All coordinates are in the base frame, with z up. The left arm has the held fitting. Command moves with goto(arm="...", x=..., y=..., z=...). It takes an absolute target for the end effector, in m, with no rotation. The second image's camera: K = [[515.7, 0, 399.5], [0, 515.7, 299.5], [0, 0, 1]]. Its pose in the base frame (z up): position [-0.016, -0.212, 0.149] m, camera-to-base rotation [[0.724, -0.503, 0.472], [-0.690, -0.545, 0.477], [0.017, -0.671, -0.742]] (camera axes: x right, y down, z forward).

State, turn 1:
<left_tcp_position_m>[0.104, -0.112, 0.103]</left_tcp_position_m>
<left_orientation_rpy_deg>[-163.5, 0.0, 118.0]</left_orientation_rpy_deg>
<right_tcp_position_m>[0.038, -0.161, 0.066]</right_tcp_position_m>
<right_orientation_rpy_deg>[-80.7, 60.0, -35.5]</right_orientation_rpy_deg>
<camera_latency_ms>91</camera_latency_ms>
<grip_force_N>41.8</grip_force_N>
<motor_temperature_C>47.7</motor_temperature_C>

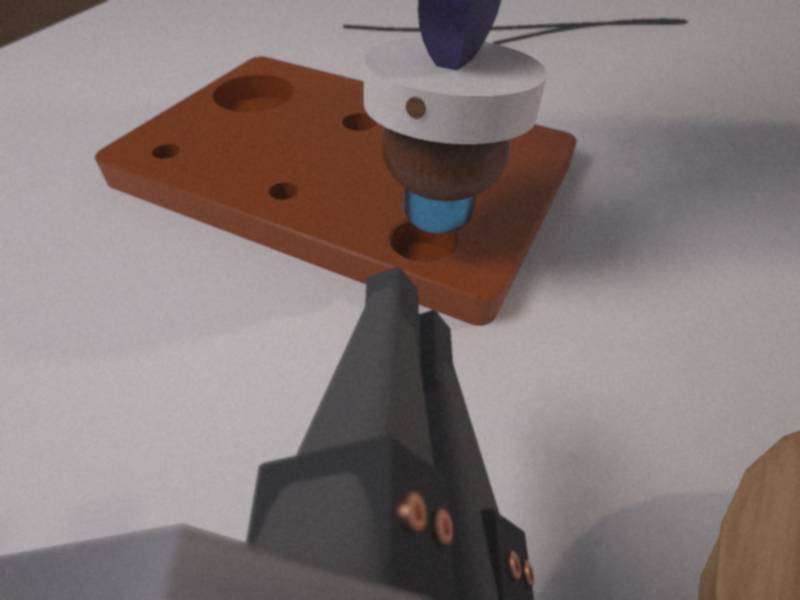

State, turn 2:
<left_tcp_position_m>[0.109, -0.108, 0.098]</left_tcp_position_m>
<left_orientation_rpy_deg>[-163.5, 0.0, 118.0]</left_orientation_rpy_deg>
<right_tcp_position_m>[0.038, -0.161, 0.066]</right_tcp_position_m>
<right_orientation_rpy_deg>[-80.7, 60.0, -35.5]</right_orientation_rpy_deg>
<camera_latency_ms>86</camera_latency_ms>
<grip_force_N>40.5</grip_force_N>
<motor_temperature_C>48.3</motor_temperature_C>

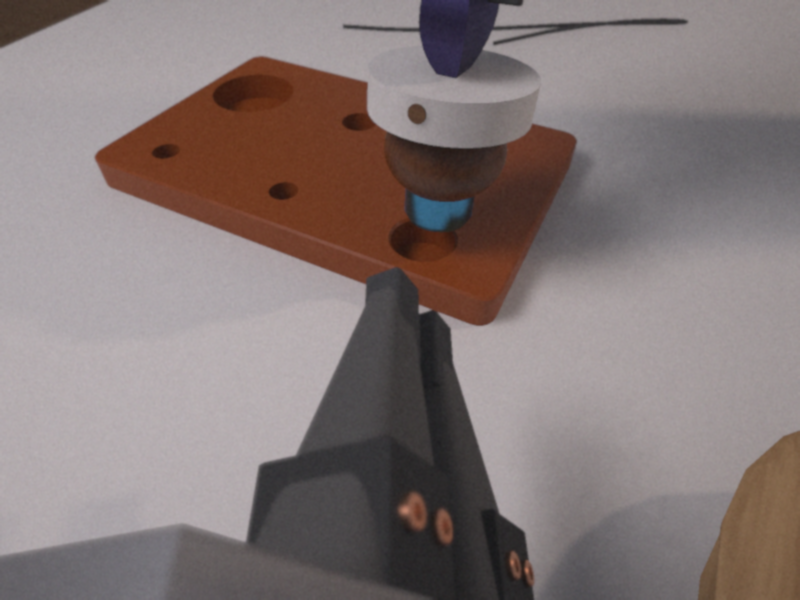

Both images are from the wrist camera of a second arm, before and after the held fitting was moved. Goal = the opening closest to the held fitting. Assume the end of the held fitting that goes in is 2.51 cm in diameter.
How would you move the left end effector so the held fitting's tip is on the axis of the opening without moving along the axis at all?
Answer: goto(arm="left", x=0.107, y=-0.103, z=0.098)
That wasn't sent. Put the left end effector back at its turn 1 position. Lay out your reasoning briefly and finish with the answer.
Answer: Now at [0.109, -0.108, 0.098]
Move by [-0.005, -0.004, 0.005]
x: 0.109 - 0.005 = 0.104
y: -0.108 - 0.004 = -0.112
z: 0.098 + 0.005 = 0.103
Final answer: goto(arm="left", x=0.104, y=-0.112, z=0.103)
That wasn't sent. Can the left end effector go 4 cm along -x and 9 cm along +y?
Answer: goto(arm="left", x=0.069, y=-0.018, z=0.098)
